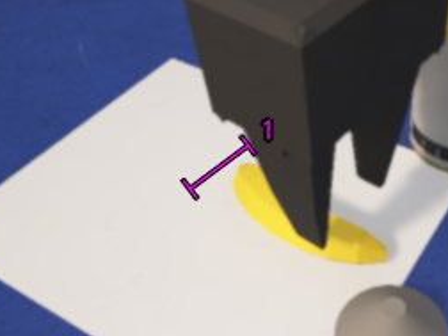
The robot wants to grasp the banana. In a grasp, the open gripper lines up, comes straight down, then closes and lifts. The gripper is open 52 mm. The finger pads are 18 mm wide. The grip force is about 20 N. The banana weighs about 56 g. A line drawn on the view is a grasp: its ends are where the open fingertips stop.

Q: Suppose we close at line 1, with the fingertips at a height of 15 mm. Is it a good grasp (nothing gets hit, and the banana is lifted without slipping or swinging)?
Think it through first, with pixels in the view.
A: Open fingertips: (189, 189) and (248, 145)
Way in: clear.
Between the pads: nothing. They close 1 mm short of it.
Answer: No
